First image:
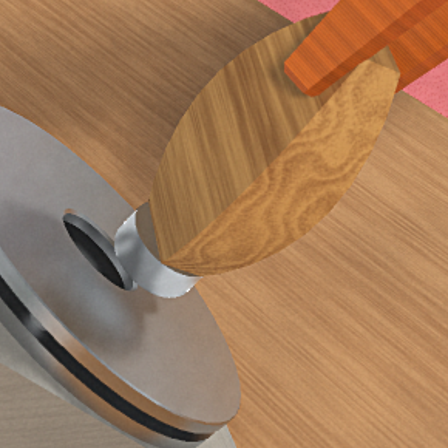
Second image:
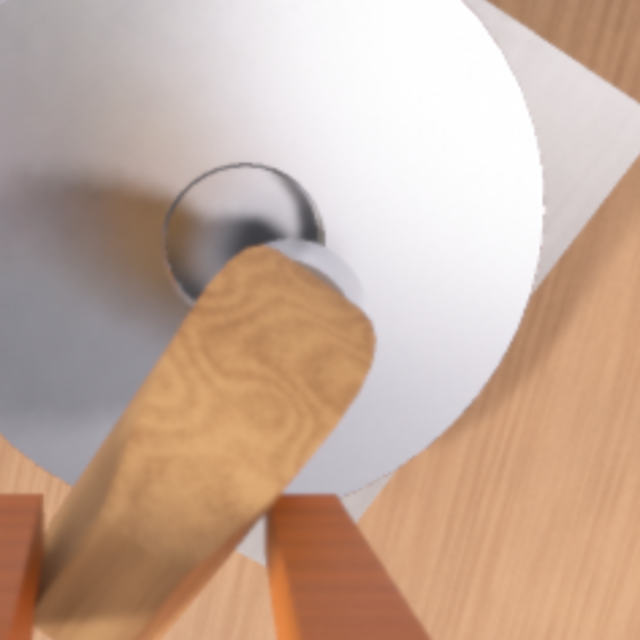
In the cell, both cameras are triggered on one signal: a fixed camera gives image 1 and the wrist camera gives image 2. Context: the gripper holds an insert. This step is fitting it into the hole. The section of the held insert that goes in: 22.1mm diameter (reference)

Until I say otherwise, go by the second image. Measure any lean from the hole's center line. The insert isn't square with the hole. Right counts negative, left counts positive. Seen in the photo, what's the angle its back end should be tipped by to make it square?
-19.4°

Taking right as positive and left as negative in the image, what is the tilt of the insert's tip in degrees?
19.4°

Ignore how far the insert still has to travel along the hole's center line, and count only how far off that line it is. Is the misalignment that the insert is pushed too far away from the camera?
Yes

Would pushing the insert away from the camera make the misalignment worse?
Yes
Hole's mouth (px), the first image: (100, 249)
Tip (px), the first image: (151, 261)
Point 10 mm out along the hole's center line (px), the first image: (130, 223)
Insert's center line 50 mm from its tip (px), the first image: (280, 130)
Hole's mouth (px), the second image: (242, 245)
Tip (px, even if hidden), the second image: (296, 306)
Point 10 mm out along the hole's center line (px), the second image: (247, 264)
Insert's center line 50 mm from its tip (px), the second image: (197, 456)
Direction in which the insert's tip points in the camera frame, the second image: [0.34, -0.42, 0.84]
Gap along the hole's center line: 6.0 mm
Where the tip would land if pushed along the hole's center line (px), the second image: (292, 293)
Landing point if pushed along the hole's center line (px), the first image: (133, 276)
